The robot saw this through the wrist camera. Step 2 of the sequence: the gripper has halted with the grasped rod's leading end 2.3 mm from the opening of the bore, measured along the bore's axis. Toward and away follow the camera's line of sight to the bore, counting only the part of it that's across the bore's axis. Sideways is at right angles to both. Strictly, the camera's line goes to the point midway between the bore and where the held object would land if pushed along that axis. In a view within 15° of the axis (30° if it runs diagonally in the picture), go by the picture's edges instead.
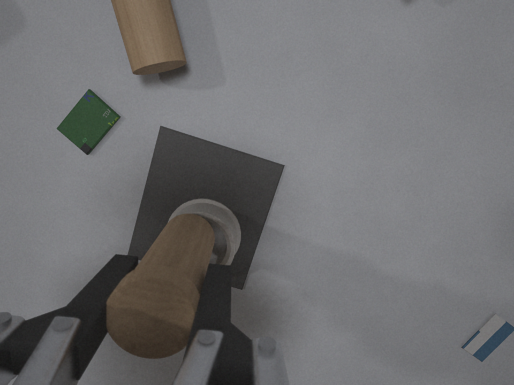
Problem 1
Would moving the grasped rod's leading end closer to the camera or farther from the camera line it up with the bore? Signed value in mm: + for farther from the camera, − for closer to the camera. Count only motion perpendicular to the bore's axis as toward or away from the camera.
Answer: +3
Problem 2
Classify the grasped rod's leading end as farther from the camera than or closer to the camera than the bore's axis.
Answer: closer
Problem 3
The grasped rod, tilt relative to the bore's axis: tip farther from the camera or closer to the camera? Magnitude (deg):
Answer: 0 degrees
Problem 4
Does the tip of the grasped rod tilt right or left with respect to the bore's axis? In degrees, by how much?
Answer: left, 1 degree
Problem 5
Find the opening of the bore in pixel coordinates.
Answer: (198, 247)
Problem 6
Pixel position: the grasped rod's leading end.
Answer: (188, 238)
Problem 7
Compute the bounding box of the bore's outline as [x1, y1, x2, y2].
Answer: [169, 220, 226, 273]
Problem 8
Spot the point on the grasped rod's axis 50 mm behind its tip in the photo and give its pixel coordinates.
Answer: (162, 294)
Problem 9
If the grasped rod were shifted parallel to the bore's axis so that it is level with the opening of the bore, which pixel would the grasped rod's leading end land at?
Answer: (189, 236)
